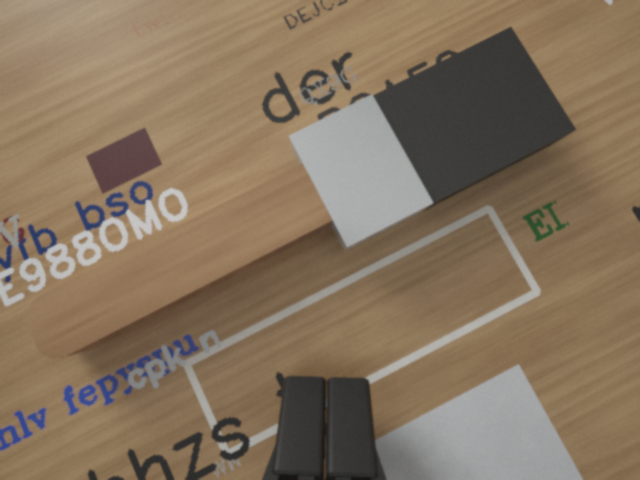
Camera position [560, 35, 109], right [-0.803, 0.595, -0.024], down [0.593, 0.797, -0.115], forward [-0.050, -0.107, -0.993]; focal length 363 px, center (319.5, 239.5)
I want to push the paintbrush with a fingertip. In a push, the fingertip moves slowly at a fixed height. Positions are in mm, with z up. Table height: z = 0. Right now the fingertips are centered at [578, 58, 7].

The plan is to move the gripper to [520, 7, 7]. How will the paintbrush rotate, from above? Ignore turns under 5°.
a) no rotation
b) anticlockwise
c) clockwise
b
